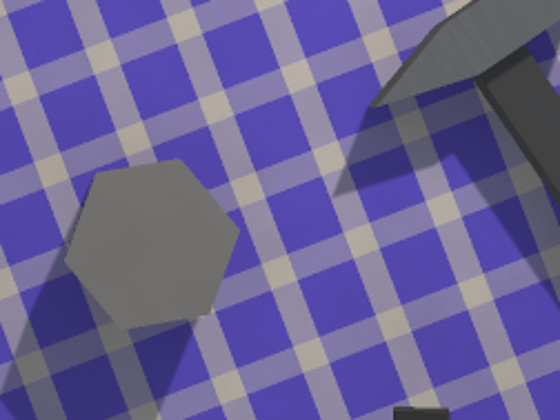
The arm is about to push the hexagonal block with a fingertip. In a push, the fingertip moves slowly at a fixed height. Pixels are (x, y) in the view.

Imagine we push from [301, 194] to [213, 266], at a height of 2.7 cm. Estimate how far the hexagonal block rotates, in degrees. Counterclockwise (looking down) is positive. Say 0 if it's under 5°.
-27
